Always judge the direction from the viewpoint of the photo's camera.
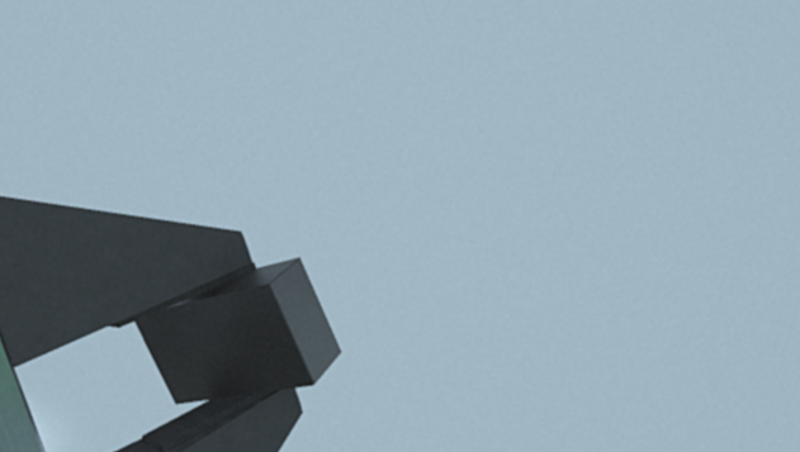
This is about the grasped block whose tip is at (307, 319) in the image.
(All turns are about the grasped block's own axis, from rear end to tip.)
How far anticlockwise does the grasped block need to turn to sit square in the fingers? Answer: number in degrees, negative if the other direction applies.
-7
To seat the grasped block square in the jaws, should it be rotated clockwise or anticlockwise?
clockwise
